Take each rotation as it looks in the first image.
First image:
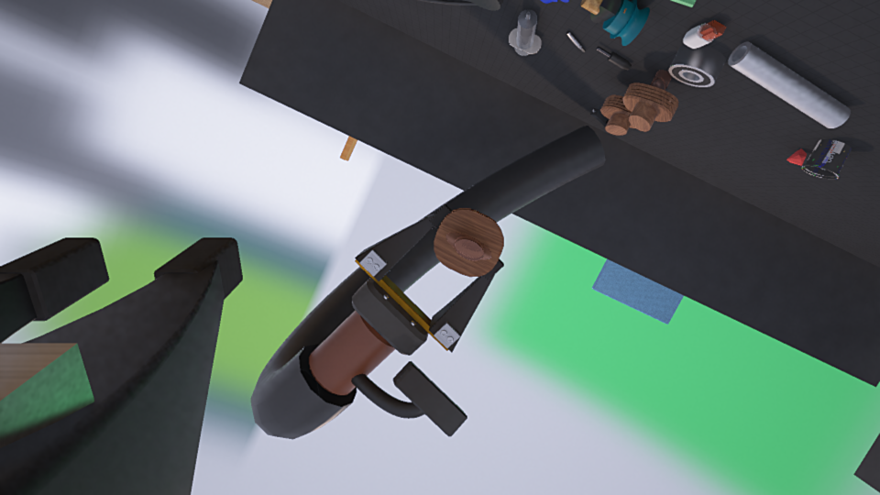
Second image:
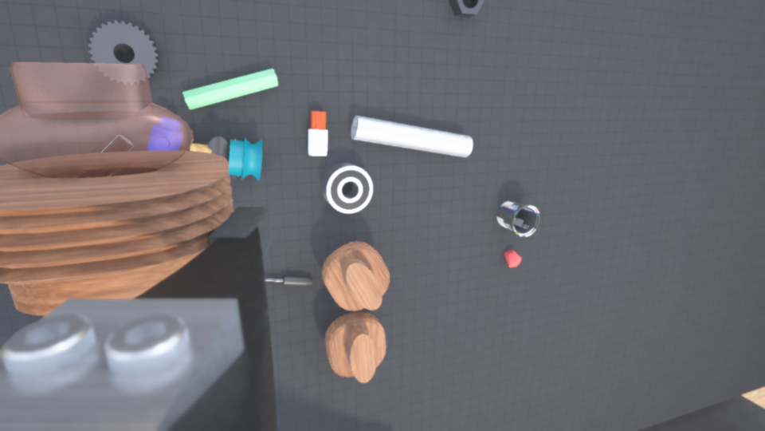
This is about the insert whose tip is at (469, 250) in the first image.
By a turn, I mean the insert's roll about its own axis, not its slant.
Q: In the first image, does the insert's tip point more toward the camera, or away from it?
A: toward

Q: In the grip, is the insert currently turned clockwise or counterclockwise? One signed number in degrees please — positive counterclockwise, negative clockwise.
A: 19.4
